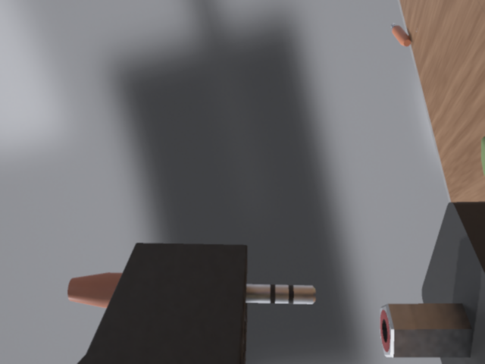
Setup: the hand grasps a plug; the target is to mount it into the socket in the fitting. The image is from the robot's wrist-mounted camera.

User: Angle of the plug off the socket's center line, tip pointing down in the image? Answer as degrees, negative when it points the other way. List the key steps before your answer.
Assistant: Tip at x=315, y=294
30 mm back along its center line: x=161, y=291
If it were straight, that would be at x=161, y=295
The difference has a component of 4.5 px up in the image
At about 5.23 px/mm, that's 4.5 / 5.23 = 0.9 mm
Its tail end leans asin(0.9 / 30) = 2° that way, so its tip points down in the image
=> 2
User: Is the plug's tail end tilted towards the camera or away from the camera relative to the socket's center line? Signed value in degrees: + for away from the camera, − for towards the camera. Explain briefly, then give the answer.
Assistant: If it were straight, the plug would be seen about 85° from end-on
It's seen about 84° from end-on
Its tail end leans 85 - 84 = 1° towards the camera, so its tip points away from the camera
=> -1
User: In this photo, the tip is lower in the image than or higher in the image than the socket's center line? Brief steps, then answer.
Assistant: Tip at x=315, y=294, socket at x=385, y=330
Gap along the axis ≈ 11.3 mm
Pushed straight in, it lands at x=373, y=294
Its miss has a component of 36.5 px up in the image
Scale that way ≈ 5.66 px/mm
Offset = 36.5 / 5.66 = 6.4 mm
=> higher
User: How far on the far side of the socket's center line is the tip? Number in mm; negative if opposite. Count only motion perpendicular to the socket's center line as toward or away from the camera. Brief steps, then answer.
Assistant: Tip at x=315, y=294, socket at x=385, y=330
Gap along the axis ≈ 11.3 mm
Pushed straight in, it lands at x=373, y=294
Its miss has a component of 8.3 px away from the camera
Scale that way ≈ 1.18 px/mm
Offset = 8.3 / 1.18 = 7.0 mm
=> 7.0
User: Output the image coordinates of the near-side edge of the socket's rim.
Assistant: x=387, y=331
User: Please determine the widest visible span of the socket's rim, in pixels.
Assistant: 24
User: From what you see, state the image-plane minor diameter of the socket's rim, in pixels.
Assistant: 5
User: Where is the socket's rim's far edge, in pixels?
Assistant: x=382, y=330
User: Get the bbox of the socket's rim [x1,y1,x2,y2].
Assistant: [382, 318, 387, 342]
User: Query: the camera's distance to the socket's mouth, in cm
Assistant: 9.2 cm
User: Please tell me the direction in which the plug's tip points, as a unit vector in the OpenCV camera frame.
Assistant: [1.00, 0.01, -0.04]
